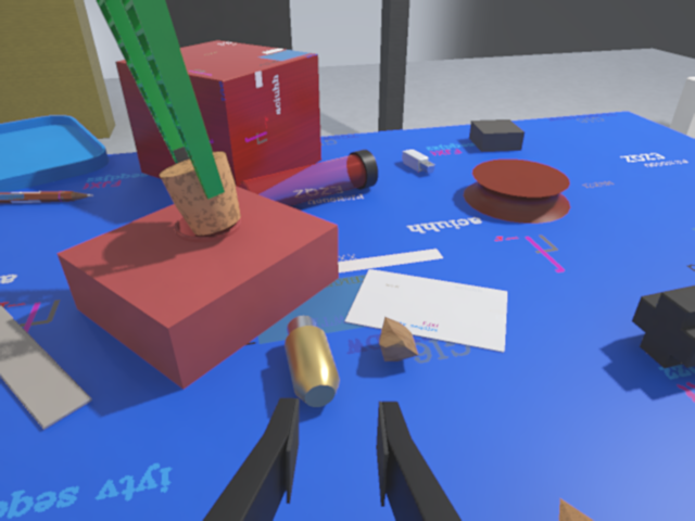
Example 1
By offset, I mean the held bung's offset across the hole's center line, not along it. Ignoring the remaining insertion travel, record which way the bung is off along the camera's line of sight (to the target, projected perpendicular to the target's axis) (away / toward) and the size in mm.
Toward, 11 mm

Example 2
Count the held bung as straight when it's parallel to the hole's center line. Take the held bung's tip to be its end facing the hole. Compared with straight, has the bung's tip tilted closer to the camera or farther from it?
Closer to the camera.

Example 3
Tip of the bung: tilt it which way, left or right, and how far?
12° to the left

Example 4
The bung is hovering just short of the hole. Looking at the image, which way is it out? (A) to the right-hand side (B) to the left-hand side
A
